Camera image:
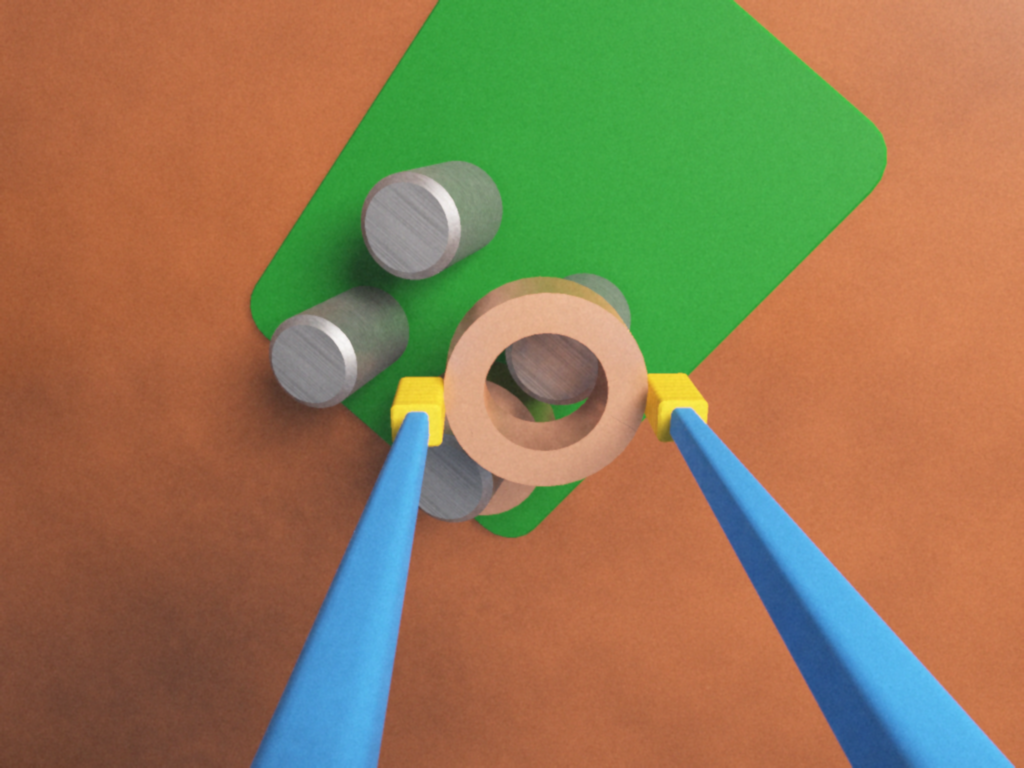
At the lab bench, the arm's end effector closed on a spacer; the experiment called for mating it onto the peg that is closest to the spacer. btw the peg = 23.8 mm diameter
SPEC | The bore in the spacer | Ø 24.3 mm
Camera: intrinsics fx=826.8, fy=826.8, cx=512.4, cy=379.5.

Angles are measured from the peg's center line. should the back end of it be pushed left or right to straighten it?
left
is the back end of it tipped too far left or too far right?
right
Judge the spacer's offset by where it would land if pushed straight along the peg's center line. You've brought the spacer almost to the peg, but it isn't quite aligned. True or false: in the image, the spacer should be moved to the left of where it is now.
False
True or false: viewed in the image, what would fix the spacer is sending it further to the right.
True
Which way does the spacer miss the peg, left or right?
left
